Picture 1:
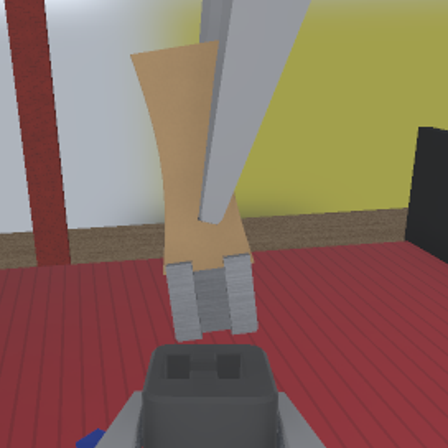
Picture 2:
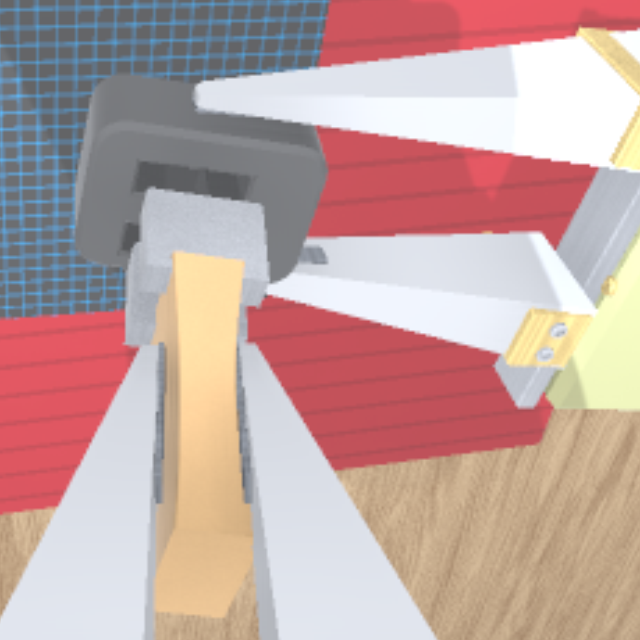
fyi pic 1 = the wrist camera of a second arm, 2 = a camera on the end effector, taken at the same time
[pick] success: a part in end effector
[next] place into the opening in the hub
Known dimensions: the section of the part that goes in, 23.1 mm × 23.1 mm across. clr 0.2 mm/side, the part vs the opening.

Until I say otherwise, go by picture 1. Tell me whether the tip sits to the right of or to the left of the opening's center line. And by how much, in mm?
3.7 mm right

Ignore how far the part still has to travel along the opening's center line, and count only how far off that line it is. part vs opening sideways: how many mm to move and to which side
3.7 mm, left

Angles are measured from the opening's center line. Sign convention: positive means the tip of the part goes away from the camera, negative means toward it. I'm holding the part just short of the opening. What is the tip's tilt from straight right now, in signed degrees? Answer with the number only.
-2

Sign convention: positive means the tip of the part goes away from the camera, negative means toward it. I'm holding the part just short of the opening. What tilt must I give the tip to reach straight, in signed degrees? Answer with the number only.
2

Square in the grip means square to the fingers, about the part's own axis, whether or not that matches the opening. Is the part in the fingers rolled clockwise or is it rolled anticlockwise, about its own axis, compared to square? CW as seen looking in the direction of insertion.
Clockwise

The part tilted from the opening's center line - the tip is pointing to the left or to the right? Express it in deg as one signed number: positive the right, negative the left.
8

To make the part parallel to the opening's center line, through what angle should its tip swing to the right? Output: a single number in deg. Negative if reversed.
-8

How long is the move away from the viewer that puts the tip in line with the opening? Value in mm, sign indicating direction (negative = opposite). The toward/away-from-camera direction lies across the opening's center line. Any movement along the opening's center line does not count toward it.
0.0

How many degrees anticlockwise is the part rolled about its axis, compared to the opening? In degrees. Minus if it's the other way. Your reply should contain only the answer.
0

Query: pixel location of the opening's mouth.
(203,364)

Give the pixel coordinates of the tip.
(216,327)

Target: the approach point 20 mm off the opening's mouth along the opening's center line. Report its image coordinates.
(203,299)

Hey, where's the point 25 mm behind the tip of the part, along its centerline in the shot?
(205,243)

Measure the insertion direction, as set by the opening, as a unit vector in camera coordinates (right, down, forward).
[0.01, 0.95, 0.31]

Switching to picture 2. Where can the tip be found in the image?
(192,235)

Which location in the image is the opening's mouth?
(184,216)

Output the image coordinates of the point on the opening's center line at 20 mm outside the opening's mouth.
(191,275)

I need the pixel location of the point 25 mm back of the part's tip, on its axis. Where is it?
(194,327)

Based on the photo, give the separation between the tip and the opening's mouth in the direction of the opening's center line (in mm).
11.6

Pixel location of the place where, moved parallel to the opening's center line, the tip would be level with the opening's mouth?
(188,202)

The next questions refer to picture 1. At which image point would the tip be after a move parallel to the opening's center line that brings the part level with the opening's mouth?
(215,364)

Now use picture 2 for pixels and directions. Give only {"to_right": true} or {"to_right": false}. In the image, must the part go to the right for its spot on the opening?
{"to_right": false}

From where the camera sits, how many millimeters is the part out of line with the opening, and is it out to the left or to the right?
1.2 mm, to the right
